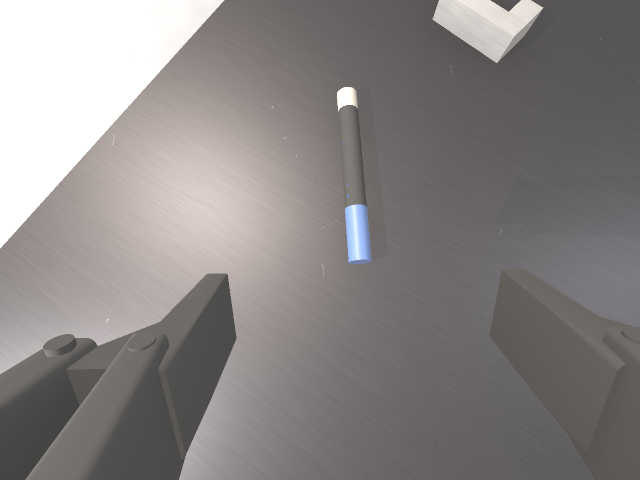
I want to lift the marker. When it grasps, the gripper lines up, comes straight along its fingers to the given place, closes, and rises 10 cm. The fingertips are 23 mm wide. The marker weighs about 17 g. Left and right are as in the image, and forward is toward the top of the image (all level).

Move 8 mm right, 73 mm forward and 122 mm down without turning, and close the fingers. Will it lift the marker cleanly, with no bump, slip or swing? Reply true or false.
true

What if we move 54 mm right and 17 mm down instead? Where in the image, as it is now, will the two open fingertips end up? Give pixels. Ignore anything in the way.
(401, 309) and (630, 306)

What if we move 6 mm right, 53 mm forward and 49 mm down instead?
(281, 201) and (440, 198)

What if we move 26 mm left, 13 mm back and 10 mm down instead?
(158, 349) and (399, 346)

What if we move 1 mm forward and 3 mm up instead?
(229, 303) and (499, 300)
